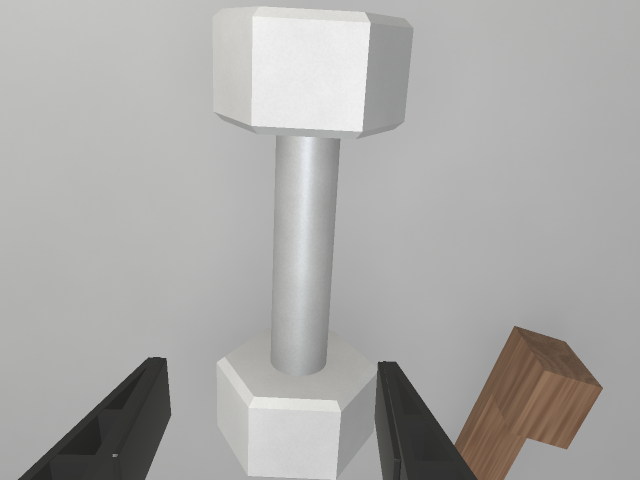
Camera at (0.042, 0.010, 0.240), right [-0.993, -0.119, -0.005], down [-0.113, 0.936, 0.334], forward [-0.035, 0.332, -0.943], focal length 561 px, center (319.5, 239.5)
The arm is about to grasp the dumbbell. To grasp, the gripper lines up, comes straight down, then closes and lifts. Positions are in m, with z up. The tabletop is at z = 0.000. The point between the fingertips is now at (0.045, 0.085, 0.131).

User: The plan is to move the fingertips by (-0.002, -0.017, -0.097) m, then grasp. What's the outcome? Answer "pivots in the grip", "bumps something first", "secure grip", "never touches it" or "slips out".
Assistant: slips out

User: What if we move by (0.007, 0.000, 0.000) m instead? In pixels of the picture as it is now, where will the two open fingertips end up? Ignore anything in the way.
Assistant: (140, 383) and (347, 387)

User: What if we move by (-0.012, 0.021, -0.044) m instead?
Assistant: (240, 365) and (390, 368)

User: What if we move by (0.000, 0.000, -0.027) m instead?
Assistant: (194, 329) and (367, 332)

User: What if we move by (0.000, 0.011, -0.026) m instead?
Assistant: (192, 364) and (361, 367)
